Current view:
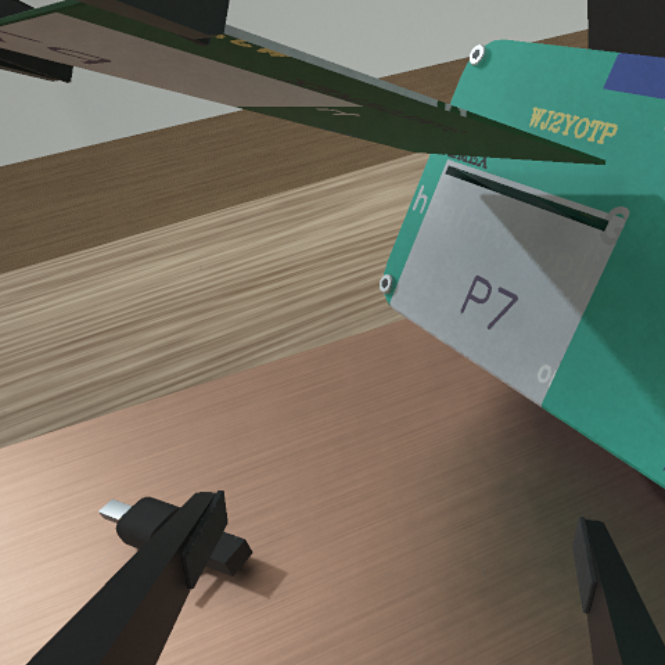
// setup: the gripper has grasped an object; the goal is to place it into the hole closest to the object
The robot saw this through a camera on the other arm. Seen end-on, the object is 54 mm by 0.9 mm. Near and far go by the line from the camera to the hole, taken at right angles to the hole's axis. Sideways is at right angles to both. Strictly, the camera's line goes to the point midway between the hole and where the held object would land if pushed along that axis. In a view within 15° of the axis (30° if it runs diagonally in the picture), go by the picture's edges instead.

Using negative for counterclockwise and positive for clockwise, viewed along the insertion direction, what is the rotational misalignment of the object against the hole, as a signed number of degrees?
-10°
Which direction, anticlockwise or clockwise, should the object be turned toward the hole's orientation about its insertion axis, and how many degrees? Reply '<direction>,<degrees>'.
clockwise,10
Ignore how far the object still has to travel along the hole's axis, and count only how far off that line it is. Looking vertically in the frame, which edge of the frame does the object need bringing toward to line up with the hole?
The bottom edge
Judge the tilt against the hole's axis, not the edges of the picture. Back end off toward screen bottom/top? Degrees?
Toward screen bottom, 10°
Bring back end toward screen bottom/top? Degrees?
Toward screen top, 10°
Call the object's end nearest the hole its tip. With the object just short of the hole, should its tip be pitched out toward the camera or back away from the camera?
Out toward the camera
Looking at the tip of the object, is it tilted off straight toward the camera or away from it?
Away
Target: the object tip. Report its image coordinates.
(499, 156)
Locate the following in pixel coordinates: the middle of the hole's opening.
(516, 194)
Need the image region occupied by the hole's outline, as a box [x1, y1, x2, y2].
[445, 165, 609, 231]
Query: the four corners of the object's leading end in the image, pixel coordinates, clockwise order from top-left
(419, 149), (600, 160), (599, 164), (418, 153)
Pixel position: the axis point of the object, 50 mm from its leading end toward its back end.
(300, 98)
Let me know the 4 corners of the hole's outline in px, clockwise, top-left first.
(448, 165), (609, 220), (604, 231), (445, 173)
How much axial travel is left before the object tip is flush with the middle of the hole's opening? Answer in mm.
9.6 mm
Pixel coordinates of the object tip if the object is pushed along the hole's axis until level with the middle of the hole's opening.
(526, 172)
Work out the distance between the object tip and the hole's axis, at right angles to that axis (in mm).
5.3 mm
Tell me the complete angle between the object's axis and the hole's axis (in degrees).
13 degrees
